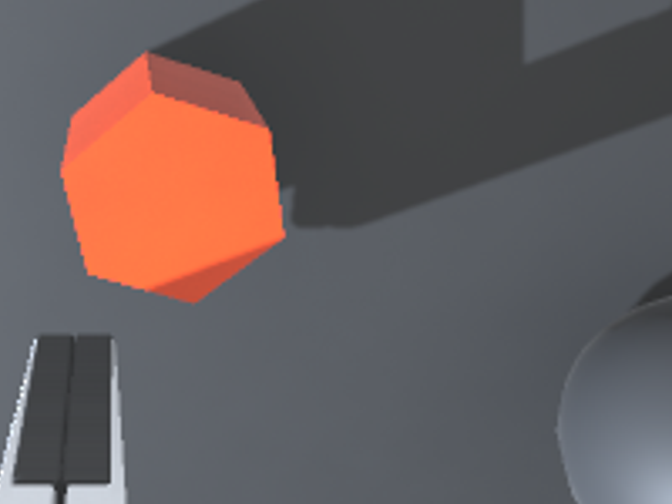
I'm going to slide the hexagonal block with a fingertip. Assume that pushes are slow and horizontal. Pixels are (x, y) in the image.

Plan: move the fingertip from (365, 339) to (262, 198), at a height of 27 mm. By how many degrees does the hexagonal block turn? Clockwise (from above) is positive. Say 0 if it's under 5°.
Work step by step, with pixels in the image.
In the image, it goes mostly up.
The center of mass is at (168, 171). Projected to the push's height, it's at (172, 189).
The push's line passes right of the center of mass.
Pushing up, right of the center of mass, turns it counterclockwise.
Answer: -26
